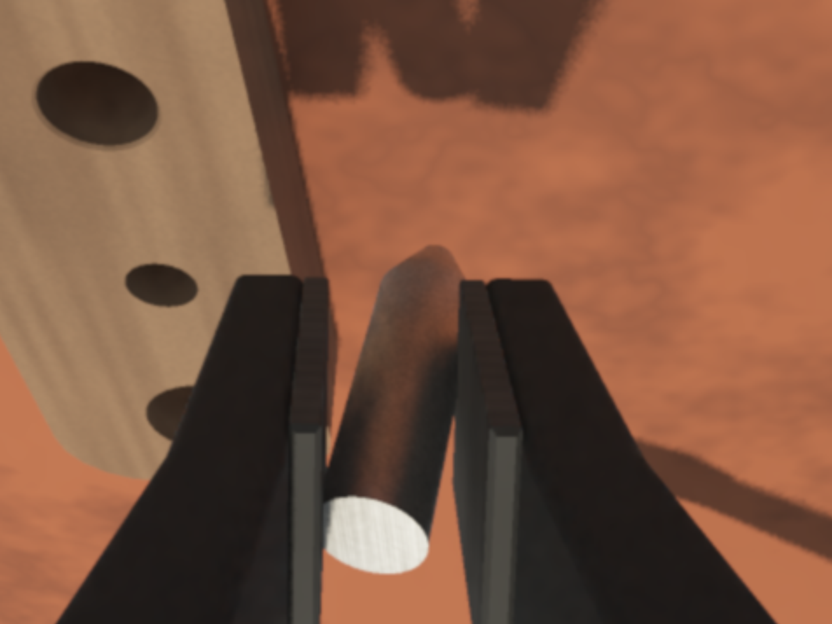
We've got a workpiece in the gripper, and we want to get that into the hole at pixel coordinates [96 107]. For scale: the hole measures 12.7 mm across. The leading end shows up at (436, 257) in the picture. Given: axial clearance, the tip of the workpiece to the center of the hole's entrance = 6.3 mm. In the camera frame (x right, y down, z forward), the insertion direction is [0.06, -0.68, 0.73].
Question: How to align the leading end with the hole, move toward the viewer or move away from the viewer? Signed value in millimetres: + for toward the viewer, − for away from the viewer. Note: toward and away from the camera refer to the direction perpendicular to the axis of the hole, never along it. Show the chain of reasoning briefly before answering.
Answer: Leading end at (436, 257), hole at (96, 107)
Gap along the axis ≈ 6.3 mm
Pushed straight in, it lands at (437, 210)
Its miss has a component of 53.8 px away from the viewer
Scale that way ≈ 6.17 px/mm
Offset = 53.8 / 6.17 = 8.7 mm
=> 8.7
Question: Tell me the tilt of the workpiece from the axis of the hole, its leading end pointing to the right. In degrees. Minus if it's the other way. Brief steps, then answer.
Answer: Leading end at (436, 257)
30 mm back along its center line: (378, 499)
If it were straight, that would be at (432, 536)
The difference has a component of 62.7 px to the left
At about 11.5 px/mm, that's 62.7 / 11.5 = 5.5 mm
Its back end leans asin(5.5 / 30) = 11° that way, so its leading end points to the right
=> 11
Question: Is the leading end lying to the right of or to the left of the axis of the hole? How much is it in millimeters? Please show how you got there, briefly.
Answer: Leading end at (436, 257), hole at (96, 107)
Gap along the axis ≈ 6.3 mm
Pushed straight in, it lands at (437, 210)
Its miss has a component of 352.2 px to the right
Scale that way ≈ 9.45 px/mm
Offset = 352.2 / 9.45 = 37.3 mm
=> right, 37.3 mm
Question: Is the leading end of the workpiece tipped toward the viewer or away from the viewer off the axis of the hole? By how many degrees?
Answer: away, 8°
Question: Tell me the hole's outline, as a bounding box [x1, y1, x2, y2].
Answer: [35, 63, 157, 148]
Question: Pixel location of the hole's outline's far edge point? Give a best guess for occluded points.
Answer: (96, 147)
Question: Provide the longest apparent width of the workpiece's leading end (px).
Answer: 34 px
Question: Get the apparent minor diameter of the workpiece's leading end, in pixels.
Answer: 24 px
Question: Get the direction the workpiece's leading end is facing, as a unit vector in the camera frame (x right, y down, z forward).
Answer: [0.22, -0.54, 0.81]
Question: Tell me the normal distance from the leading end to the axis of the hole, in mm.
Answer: 38.3 mm
